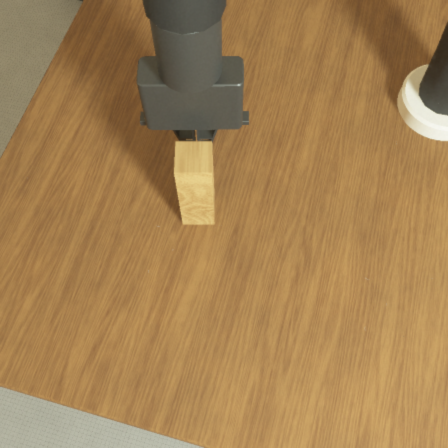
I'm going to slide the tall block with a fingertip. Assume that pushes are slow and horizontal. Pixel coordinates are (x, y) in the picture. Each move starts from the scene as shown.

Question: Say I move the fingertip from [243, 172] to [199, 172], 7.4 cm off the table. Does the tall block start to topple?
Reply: Yes.

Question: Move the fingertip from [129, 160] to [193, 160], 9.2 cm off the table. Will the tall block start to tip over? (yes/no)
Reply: yes
